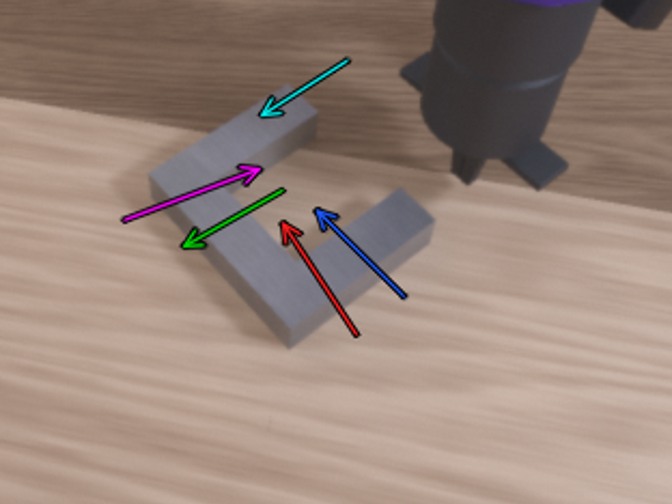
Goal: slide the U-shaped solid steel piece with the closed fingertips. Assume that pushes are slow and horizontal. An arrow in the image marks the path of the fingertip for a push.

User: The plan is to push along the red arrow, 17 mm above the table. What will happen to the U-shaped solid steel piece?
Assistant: It slides along with almost no turn.
